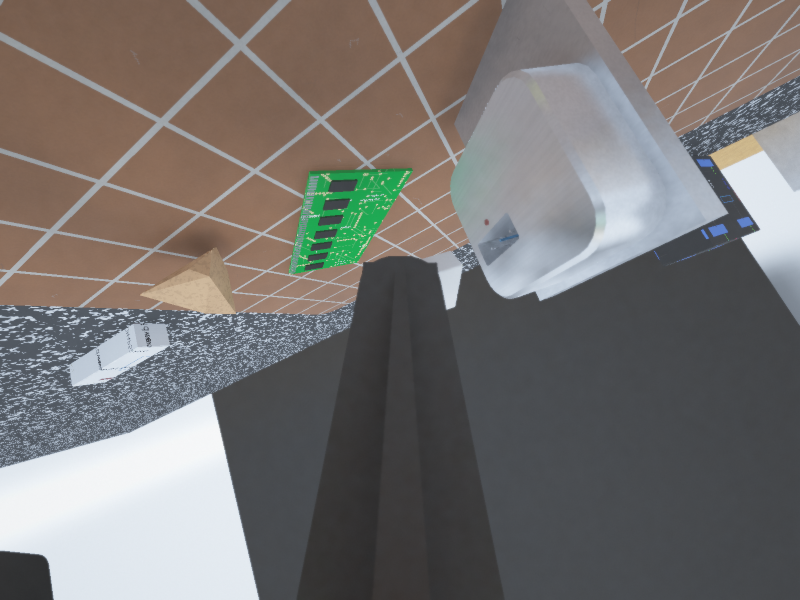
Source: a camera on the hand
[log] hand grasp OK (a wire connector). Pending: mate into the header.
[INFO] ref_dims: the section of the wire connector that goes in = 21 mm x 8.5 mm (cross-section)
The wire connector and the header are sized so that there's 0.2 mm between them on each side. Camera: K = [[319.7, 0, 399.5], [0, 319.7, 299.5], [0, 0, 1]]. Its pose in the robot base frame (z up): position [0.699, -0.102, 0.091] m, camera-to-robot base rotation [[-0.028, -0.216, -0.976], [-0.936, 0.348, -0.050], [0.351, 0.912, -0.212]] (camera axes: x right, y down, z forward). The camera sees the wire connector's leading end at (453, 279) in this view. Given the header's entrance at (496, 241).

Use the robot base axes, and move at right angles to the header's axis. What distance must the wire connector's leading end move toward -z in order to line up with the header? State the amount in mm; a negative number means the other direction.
4.0
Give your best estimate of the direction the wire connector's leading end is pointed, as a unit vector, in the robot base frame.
[-0.21, -0.98, 0.00]
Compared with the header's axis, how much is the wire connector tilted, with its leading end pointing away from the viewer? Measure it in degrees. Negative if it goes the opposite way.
-0.8
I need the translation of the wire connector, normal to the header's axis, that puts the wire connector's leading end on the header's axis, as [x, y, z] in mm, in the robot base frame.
[15.3, -3.5, -4.0]
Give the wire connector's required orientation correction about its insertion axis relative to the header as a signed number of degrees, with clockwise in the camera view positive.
27.0°
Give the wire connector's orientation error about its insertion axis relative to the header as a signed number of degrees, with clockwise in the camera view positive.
-27.0°
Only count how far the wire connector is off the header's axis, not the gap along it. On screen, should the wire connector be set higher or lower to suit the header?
higher
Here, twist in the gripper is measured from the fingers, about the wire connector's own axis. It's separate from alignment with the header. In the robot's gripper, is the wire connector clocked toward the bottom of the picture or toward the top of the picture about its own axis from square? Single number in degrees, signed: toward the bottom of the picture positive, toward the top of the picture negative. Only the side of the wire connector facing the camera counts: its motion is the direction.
0.0
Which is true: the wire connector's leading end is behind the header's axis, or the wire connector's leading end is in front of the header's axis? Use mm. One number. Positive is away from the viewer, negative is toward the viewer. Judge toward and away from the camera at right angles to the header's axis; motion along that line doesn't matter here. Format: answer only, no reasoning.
14.1
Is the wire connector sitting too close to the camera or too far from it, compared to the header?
Too far
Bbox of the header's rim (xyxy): [477, 211, 520, 266]
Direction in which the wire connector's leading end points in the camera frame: [0.92, -0.29, 0.25]
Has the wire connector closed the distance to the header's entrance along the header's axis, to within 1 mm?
No
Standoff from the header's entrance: 11.6 mm
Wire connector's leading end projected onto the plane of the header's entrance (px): (480, 271)
